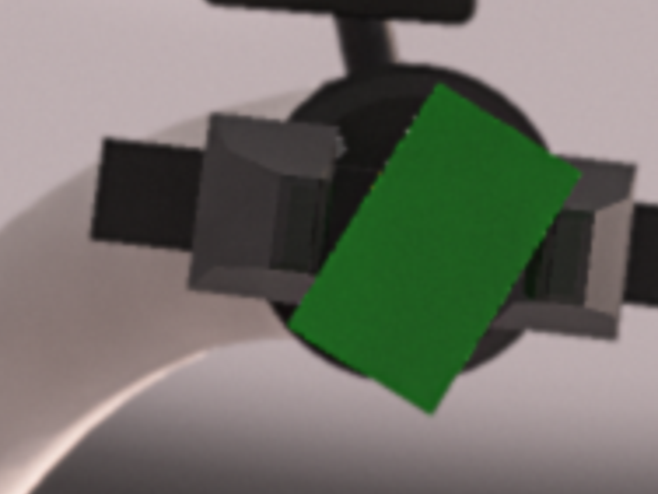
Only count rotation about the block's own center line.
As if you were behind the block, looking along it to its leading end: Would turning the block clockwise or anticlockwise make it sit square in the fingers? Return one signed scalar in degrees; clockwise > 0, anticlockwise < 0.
25.0
